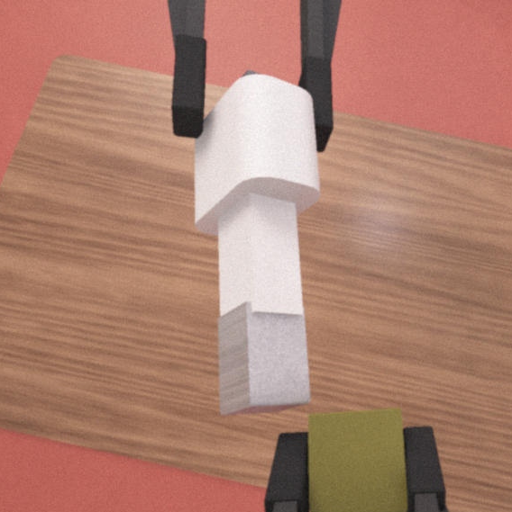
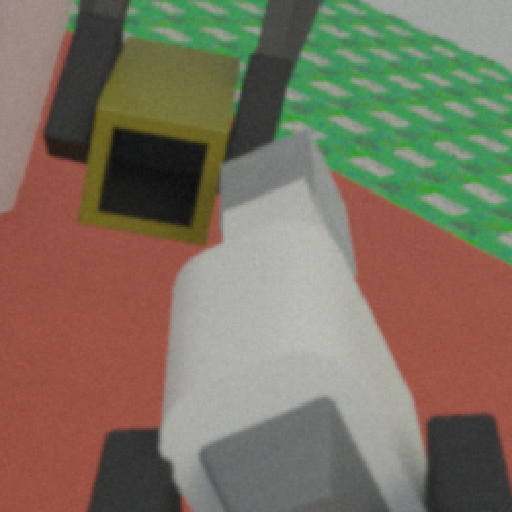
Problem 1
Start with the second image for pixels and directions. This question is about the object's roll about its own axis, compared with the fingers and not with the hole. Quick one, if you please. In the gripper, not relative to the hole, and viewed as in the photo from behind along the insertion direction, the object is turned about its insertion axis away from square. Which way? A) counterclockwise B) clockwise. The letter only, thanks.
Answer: A

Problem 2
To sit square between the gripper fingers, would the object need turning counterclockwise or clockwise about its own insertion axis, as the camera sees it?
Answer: Clockwise

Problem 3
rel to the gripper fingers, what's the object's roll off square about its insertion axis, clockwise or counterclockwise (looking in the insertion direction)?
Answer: counterclockwise

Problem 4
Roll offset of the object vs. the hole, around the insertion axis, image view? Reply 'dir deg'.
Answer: ccw 35

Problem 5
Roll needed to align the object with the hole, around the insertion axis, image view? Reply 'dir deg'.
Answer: cw 35

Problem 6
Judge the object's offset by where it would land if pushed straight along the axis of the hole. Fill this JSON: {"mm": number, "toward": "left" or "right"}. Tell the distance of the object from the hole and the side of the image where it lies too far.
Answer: {"mm": 24.0, "toward": "right"}

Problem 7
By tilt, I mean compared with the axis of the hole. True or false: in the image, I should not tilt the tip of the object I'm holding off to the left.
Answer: True

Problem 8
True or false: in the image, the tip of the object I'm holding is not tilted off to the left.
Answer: False
